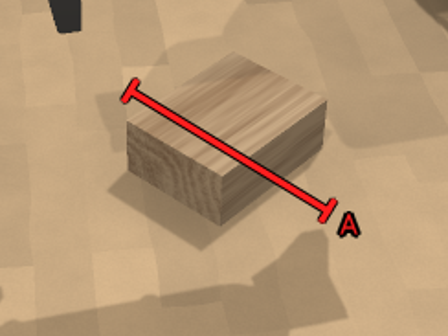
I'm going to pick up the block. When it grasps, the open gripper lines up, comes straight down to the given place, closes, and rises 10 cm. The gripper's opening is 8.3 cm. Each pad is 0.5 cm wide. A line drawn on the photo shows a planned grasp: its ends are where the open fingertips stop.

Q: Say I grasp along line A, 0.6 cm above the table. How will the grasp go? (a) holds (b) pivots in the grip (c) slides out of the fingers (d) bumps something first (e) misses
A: a
